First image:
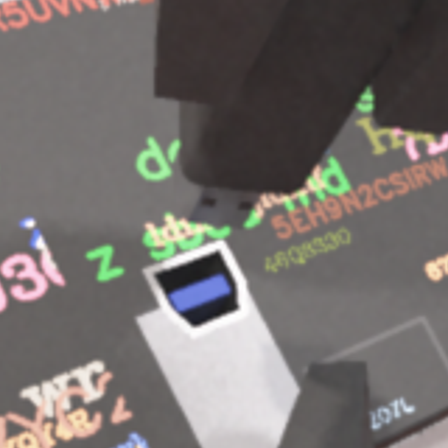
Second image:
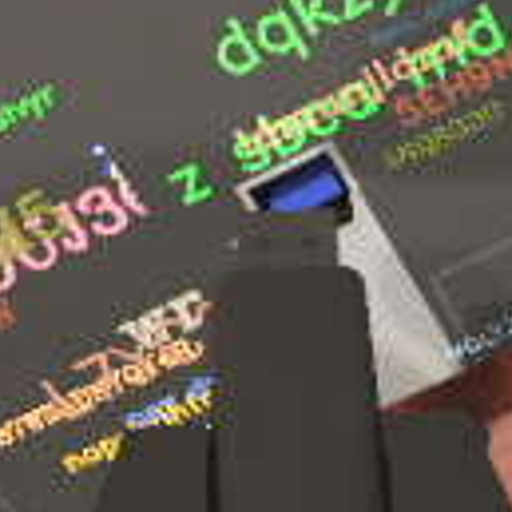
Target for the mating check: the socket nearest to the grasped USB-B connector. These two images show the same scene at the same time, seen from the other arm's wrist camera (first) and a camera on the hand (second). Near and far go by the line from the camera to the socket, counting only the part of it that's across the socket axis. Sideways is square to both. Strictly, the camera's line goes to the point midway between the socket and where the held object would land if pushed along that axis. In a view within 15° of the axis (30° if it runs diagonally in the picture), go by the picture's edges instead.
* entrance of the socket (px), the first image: (202, 290)
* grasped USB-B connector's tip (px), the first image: (214, 194)
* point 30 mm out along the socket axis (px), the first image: (270, 172)
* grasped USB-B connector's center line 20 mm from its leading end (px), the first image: (263, 96)
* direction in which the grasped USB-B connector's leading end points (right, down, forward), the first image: [-0.41, 0.33, 0.85]
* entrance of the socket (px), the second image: (306, 202)
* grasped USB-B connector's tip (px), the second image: (287, 247)
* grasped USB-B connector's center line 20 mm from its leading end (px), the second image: (294, 383)
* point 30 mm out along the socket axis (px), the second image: (319, 388)
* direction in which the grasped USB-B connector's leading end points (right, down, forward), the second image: [-0.06, -0.55, 0.83]
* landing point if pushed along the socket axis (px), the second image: (283, 160)
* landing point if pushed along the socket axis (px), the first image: (184, 252)

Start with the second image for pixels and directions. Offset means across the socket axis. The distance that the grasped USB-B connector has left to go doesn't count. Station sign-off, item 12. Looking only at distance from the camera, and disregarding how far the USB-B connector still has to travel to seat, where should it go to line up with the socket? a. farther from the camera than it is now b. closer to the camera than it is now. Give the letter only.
a

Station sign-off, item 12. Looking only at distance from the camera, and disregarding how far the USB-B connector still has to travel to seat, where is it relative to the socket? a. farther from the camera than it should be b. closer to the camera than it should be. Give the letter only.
b

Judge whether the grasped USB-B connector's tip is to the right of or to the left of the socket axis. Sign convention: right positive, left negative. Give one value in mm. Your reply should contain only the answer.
-1.9

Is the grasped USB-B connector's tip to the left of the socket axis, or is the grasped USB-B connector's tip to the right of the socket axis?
left

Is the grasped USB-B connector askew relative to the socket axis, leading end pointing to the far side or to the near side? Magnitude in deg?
0.0°

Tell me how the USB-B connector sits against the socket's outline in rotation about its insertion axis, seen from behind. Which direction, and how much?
Clockwise, 26.4 degrees

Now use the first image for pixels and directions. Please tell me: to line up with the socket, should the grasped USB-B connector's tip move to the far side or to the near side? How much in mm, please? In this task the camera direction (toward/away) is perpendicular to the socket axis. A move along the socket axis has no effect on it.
near side, 3.1 mm

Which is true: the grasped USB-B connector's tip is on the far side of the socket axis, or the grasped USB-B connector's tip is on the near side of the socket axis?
far side
